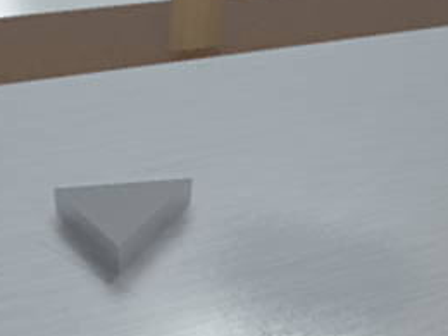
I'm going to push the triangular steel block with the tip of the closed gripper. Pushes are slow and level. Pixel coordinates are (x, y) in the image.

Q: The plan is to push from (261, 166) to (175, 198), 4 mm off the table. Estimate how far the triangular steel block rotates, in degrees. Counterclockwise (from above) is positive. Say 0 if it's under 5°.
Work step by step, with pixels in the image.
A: In the image, it goes mostly left.
The center of mass is at (122, 215).
The push's line passes through the center of mass.
Pushing left, through the center of mass, slides it with almost no turn.
Answer: 0
